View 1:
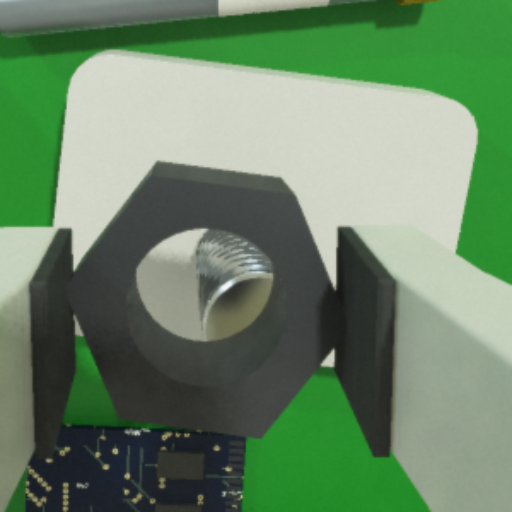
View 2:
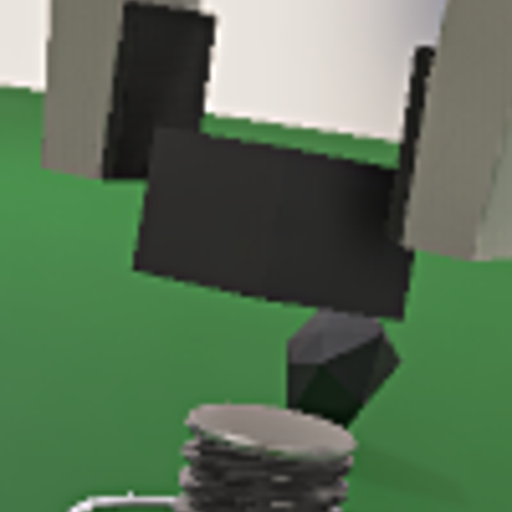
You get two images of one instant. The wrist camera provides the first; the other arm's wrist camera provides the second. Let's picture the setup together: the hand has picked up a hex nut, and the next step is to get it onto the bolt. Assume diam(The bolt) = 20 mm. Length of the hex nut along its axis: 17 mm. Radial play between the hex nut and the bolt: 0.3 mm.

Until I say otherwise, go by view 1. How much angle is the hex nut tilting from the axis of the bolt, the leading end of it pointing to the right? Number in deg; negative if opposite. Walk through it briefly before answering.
Leading end at (204, 273)
10 mm back along its center line: (205, 292)
If it were straight, that would be at (207, 300)
The difference has a component of 0.4 px to the left
At about 7.3 px/mm, that's 0.4 / 7.3 = 0.1 mm
Its rear end leans asin(0.1 / 10) = 1° that way, so its leading end points to the right
=> 1
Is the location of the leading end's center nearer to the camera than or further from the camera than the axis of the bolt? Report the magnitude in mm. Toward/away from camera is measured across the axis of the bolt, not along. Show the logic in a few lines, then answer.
View 1: leading end at (204, 273), bolt at (259, 329)
View 2: leading end at (271, 292), bolt at (273, 424)
Let g be the gap along the axis, d the offset away from view 1's camera, and s the offset to the right in view 1
s ≈ -6.9 mm
In view 1 it looks -9.6 mm out along the axis: 0.43 g + 0.9 d + 0.05 s = -9.6
In view 2 it looks 15.5 mm out along the axis: 0.97 g - 0.22 d - 0.05 s = 15.5
Solving: g = 12.0 mm, d = -16.0 mm
=> Nearer, 16.0 mm
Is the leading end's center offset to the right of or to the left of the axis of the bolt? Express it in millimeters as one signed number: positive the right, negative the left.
-6.9
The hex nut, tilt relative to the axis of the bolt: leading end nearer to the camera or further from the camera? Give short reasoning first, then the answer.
If it were straight, the hex nut would be seen about 21° from end-on
It's seen about 15° from end-on
Its rear end leans 21 - 15 = 6° nearer to the camera, so its leading end points further from the camera
=> Further
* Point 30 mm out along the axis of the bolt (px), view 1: (285, 428)
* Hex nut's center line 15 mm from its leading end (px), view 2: (293, 168)
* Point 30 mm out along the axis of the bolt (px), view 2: (316, 158)
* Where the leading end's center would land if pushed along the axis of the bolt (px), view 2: (255, 389)
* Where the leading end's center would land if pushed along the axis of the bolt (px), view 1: (201, 248)
